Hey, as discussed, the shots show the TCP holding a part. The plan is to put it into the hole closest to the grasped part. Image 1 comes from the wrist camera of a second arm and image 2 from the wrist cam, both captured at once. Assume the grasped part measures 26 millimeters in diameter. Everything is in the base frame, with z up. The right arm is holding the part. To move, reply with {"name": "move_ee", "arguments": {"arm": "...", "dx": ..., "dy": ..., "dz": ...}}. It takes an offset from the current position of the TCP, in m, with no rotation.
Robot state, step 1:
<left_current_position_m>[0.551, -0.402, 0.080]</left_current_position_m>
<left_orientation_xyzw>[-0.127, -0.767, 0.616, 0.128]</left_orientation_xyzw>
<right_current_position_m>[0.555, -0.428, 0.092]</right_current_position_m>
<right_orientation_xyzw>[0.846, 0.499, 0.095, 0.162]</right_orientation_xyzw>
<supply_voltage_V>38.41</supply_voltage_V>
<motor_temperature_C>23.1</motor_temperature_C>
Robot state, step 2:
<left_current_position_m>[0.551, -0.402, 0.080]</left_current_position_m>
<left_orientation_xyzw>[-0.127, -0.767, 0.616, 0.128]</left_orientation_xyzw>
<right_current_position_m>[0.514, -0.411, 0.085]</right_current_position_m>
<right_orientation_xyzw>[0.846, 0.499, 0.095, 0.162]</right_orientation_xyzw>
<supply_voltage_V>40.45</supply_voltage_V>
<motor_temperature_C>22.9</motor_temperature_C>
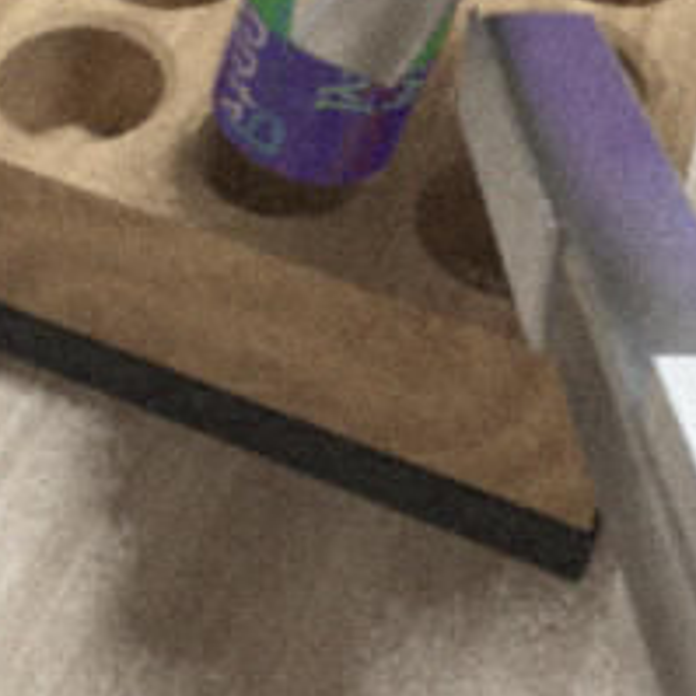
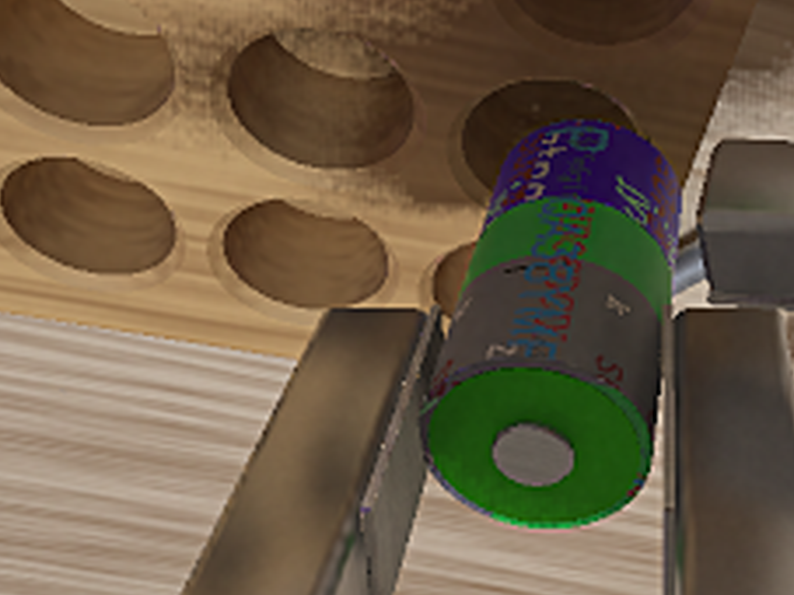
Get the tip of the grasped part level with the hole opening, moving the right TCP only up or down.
{"name": "move_ee", "arguments": {"arm": "right", "dx": 0.000, "dy": 0.000, "dz": -0.011}}
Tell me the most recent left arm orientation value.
[-0.127, -0.767, 0.616, 0.128]
